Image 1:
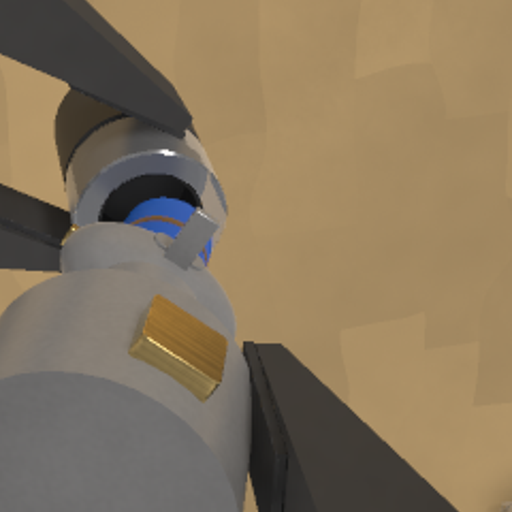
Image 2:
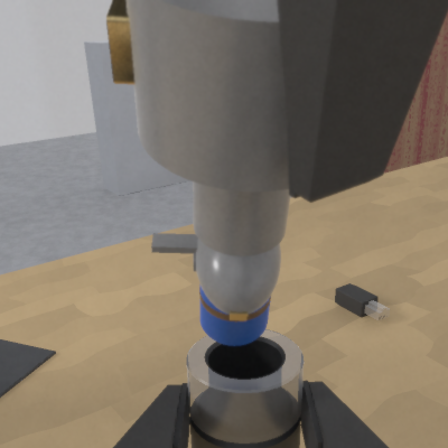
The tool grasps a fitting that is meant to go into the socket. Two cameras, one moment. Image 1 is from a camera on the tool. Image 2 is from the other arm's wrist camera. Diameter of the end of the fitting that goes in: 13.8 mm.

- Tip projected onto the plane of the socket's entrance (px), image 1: (156, 208)
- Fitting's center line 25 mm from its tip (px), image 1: (140, 316)
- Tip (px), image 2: (233, 320)
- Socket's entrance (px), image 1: (151, 220)

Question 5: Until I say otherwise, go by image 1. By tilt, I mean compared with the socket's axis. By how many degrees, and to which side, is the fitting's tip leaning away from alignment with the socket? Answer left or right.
15 degrees, right

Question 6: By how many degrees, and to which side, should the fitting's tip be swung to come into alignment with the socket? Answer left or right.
15 degrees, left

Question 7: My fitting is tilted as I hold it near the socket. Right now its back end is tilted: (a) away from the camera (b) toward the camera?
b

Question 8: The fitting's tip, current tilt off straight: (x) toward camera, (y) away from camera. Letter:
y
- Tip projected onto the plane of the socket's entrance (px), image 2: (234, 357)
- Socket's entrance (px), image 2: (245, 355)
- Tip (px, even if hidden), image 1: (167, 238)
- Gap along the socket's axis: 8.9 mm

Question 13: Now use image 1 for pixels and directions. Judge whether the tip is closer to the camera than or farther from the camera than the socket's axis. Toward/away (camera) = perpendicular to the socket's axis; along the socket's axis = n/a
Closer

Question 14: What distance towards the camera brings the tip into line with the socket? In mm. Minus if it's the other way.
-1.8
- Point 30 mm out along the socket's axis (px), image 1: (188, 334)
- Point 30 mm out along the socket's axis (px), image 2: (244, 222)
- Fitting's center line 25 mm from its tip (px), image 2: (239, 226)
